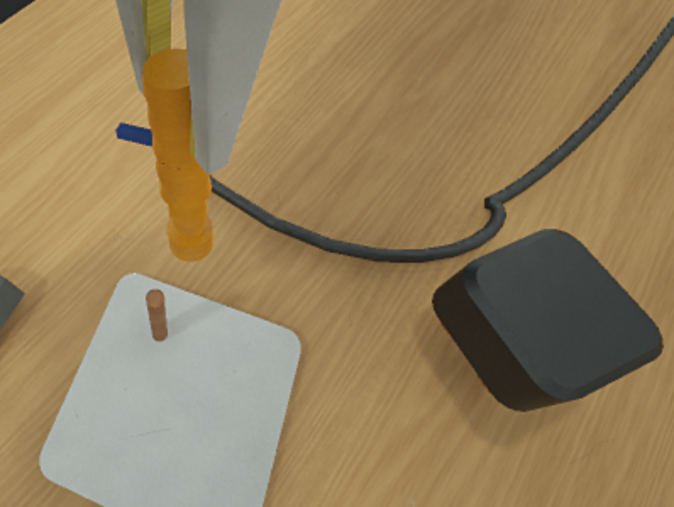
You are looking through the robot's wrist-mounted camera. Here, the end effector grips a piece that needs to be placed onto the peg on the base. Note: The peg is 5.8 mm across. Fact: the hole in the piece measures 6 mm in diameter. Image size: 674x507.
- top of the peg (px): (155, 297)
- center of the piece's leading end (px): (191, 242)
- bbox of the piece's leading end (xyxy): [168, 224, 213, 262]
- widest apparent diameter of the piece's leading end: 44 px
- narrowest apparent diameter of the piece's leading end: 38 px
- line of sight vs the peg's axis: 19 deg
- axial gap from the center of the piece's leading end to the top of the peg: 6.7 mm
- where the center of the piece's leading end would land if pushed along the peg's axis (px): (190, 251)
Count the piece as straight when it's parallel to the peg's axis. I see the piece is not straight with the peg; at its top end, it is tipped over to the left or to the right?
It is tipped to the left.
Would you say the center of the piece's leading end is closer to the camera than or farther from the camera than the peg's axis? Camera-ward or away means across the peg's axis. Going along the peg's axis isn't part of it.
farther
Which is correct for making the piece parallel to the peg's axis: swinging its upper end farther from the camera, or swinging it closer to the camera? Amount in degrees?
7 deg closer
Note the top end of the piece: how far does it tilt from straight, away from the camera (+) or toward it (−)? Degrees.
7°
